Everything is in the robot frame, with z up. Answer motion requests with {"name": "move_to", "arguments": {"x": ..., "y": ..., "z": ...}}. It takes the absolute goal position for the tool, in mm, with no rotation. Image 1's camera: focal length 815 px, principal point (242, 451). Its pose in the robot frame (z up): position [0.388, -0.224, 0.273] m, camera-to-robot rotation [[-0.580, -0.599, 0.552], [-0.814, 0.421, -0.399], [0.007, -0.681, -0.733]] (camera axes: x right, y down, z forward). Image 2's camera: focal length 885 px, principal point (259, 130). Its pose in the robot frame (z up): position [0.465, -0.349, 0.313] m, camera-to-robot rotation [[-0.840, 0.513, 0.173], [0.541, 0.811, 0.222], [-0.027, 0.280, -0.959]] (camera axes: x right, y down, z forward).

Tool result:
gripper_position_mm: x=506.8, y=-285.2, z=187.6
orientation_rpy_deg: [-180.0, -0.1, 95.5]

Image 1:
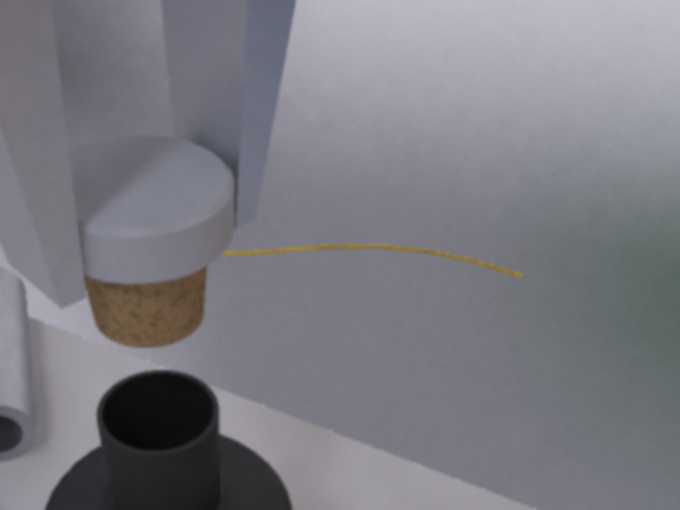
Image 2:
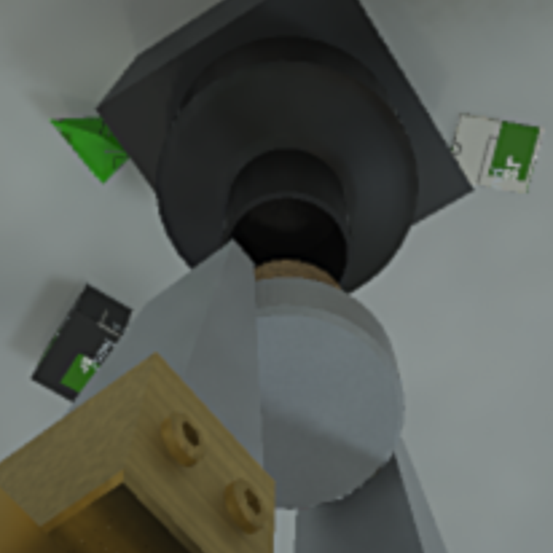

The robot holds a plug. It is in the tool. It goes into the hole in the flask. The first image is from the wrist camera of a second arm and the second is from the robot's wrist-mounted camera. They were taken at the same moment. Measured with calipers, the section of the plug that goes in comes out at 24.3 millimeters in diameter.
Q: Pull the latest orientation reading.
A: [-180.0, -0.1, 95.5]

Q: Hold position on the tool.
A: {"name": "move_to", "arguments": {"x": 506.8, "y": -285.2, "z": 187.6}}
